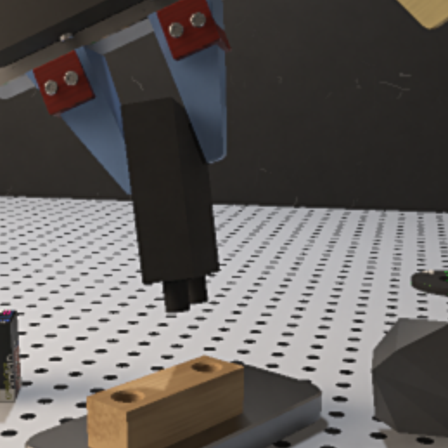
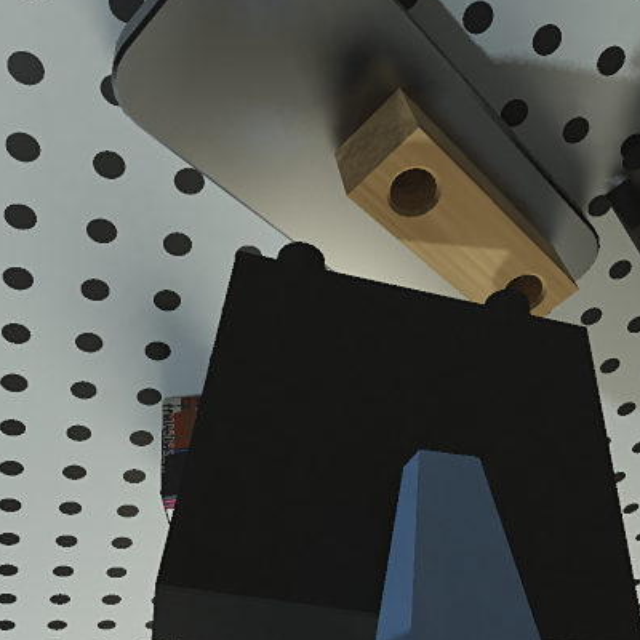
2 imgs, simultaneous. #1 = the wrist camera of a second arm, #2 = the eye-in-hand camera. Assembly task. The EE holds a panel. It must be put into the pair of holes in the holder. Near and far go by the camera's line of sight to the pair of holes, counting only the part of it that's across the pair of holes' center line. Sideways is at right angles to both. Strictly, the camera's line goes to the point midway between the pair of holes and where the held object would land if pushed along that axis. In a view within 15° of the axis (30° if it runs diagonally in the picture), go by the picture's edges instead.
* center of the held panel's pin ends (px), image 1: (188, 307)
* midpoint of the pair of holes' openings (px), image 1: (169, 380)
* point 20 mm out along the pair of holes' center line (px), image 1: (168, 326)
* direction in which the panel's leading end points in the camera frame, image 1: [0.12, 0.99, 0.08]
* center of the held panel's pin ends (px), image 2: (406, 281)
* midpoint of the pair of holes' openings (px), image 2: (473, 246)
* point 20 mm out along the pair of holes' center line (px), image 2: (499, 302)
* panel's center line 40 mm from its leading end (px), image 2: (402, 458)
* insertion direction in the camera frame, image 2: [-0.20, -0.68, 0.71]
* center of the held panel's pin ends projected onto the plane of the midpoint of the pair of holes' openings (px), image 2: (385, 221)
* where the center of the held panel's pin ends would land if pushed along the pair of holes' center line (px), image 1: (188, 362)
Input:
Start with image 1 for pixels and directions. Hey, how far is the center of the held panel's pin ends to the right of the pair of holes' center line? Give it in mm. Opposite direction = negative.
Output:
7.1
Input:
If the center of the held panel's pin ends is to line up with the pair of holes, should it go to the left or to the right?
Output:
left
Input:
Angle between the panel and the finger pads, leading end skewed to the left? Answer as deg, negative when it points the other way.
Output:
13
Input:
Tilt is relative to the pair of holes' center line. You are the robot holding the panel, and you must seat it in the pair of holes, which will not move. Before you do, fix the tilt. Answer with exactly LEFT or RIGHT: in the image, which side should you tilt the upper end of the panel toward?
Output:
RIGHT
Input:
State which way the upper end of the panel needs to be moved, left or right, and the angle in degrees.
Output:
Right, 7 degrees
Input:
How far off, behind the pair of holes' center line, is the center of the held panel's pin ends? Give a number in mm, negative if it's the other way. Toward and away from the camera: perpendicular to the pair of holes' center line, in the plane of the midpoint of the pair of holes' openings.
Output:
19.9
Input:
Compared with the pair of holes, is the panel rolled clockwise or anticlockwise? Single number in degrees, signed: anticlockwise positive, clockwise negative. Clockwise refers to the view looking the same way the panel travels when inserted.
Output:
33
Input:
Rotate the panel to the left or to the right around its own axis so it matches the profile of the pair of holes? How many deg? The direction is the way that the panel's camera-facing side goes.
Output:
left, 33°
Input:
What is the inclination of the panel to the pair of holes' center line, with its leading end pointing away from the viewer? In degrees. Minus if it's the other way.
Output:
-12
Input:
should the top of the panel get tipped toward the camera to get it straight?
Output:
yes
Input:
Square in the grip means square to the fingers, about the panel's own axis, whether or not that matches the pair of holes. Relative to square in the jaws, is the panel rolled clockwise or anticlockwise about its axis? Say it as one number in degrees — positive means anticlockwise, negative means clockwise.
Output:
2
